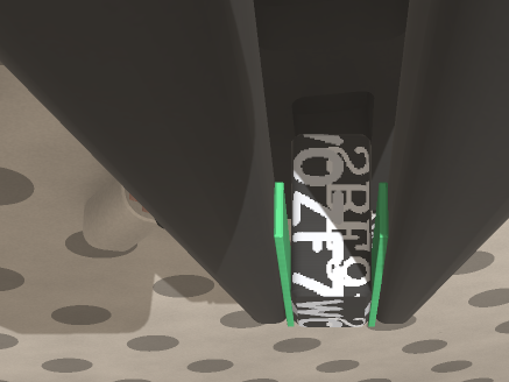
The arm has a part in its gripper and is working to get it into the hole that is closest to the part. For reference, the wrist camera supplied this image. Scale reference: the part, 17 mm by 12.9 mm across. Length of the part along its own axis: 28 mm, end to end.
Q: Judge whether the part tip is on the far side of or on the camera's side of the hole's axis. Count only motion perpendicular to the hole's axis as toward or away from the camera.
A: Camera's side

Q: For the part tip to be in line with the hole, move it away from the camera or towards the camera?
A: Away

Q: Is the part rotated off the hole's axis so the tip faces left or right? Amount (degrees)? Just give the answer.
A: Right, 6 degrees

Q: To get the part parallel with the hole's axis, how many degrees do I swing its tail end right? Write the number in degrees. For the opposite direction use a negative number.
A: +6
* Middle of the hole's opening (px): (333, 123)
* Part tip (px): (331, 157)
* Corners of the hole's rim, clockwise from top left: (291, 98), (374, 89), (371, 146), (296, 153)
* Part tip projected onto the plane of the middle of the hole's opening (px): (326, 115)
